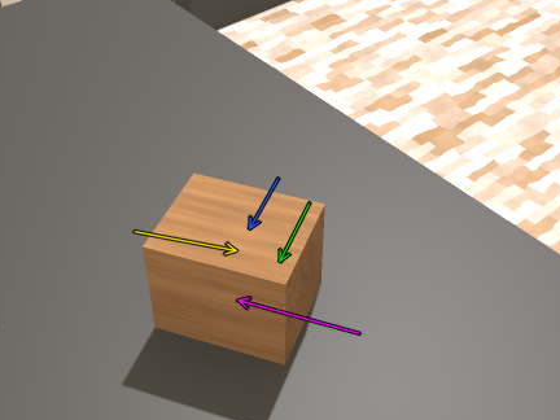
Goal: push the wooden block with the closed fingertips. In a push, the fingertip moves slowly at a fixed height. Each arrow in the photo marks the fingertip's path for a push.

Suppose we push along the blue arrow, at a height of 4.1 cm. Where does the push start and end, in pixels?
From (278, 178) to (249, 228)

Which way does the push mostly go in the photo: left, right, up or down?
down

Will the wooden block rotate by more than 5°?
No.
